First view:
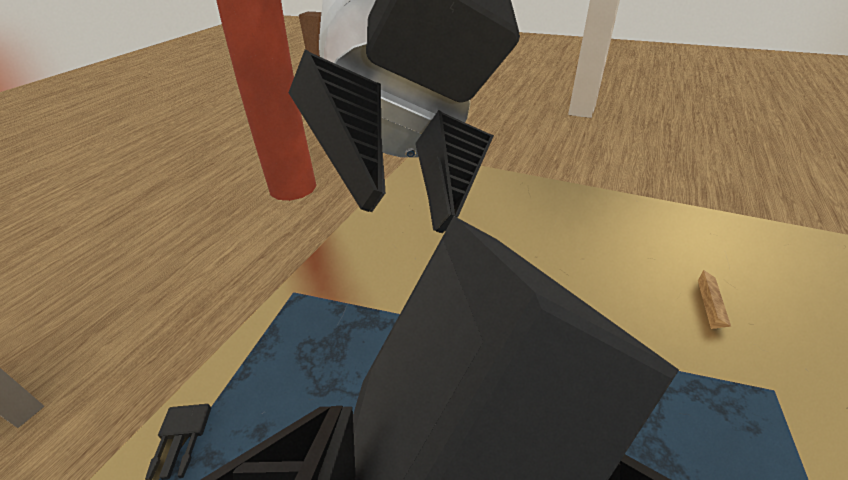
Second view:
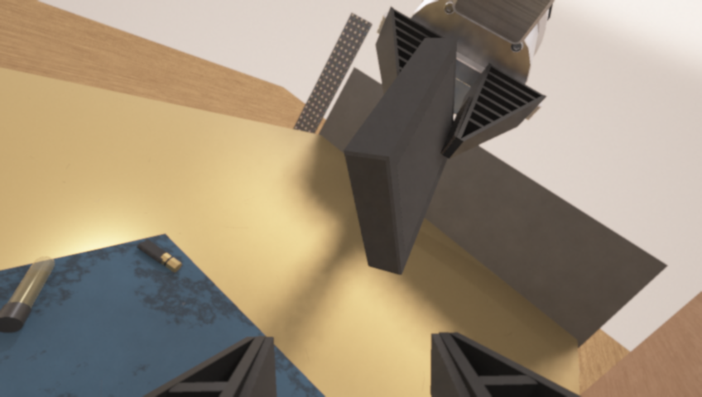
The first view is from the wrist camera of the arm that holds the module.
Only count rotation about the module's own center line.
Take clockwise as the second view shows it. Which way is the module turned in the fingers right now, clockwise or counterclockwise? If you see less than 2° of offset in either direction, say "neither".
counterclockwise
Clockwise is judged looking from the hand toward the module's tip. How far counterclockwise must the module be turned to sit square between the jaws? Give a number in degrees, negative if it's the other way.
29
